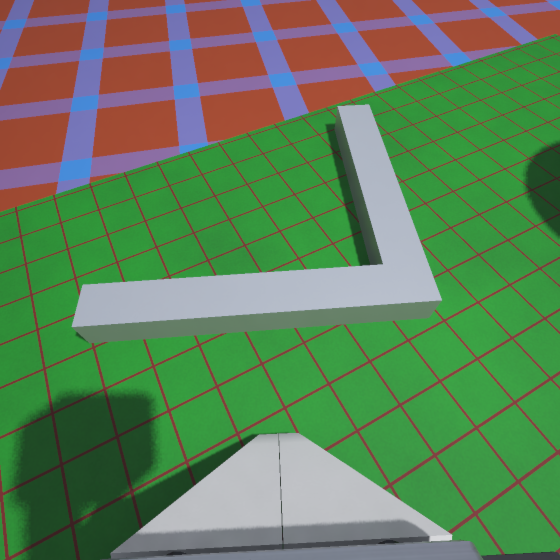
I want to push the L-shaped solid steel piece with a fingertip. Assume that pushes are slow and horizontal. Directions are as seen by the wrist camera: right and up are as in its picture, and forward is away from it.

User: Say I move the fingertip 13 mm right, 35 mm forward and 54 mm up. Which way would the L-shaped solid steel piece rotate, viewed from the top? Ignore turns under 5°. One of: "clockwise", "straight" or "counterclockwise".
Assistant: straight
